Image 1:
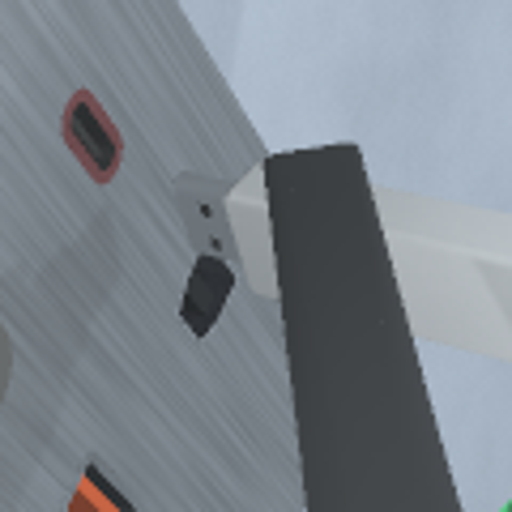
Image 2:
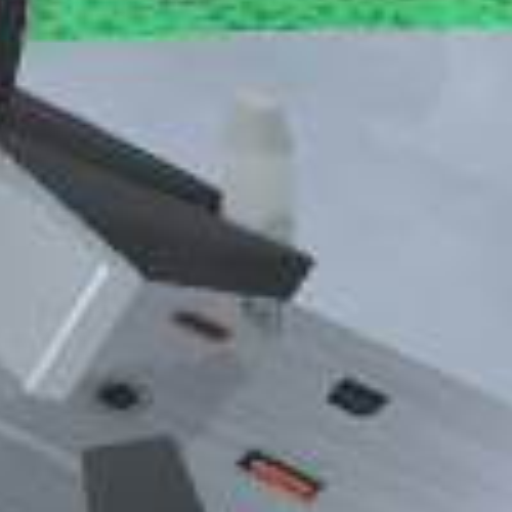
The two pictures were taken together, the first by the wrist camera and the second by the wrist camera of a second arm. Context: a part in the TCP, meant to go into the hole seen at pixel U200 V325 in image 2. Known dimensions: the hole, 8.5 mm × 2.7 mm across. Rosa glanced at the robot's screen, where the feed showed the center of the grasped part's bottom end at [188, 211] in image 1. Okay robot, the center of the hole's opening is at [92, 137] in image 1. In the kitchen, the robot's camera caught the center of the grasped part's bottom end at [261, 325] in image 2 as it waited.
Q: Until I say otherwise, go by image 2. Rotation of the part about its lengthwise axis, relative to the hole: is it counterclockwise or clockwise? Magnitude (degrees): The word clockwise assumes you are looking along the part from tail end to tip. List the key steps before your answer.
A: Across its tip, its midline runs from [254, 328] to [267, 322]
Matched to the hole, that would run from [257, 329] to [265, 321]
So it's rolled about 21° clockwise
Answer: 21 deg clockwise

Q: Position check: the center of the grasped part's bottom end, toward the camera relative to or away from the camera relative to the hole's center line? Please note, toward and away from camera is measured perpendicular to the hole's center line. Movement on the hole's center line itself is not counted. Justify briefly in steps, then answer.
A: Image 2: tip at [261, 325], hole at [200, 325]
Image 1: tip at [188, 211], hole at [92, 137]
Let g be the gap along the axis, d the offset away from image 2's camera, and s the offset to the right in image 2
s ≈ 9.3 mm
In image 2 it looks 1.3 mm out along the axis: 0.81 g + 0.59 d - 0.01 s = 1.3
In image 1 it looks 4.5 mm across the axis (down is positive): -1.0 d - 0.02 s = 4.5
Solving: g = 5.1 mm, d = -4.7 mm
Answer: toward

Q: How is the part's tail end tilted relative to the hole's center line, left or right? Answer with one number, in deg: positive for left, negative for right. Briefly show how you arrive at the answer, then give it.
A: Tip at [261, 325]
30 mm back along its center line: [257, 158]
If it were straight, that would be at [284, 160]
The difference has a component of 27.4 px left
At about 6.99 px/mm, that's 27.4 / 6.99 = 3.9 mm
Its tail end leans asin(3.9 / 30) = 7° that way, so its tip points right
Answer: +7
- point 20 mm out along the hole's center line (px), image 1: [304, 182]
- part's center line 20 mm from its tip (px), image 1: [385, 258]
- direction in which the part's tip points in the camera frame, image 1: [-0.73, -0.20, 0.66]
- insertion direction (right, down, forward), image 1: [-0.81, -0.21, 0.55]
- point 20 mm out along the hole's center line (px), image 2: [213, 220]
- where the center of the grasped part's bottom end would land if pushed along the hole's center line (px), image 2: [257, 352]
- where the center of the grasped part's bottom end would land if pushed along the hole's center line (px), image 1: [137, 199]
